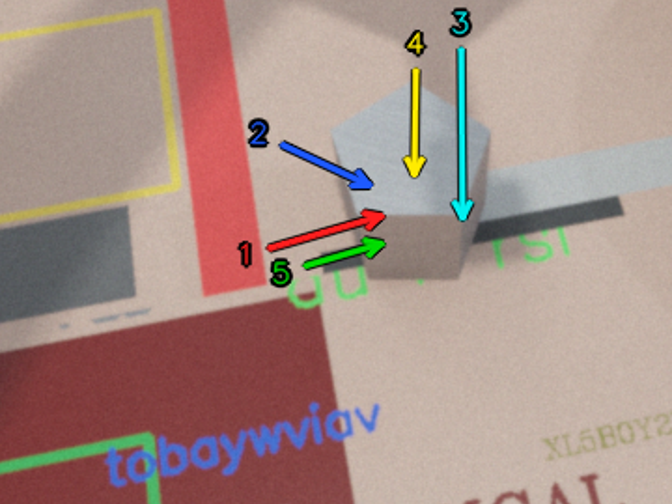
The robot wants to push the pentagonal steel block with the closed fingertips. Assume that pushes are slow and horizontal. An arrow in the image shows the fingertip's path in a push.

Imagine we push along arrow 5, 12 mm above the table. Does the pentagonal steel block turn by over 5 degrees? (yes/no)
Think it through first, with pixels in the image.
The push goes from (306, 265) to (381, 243).
In the image, it goes mostly right.
The center of mass is at (412, 190). Projected to the push's height, it's at (413, 207).
The push's line passes below the center of mass.
Pushing right, below the center of mass, turns it counterclockwise.
Answer: yes
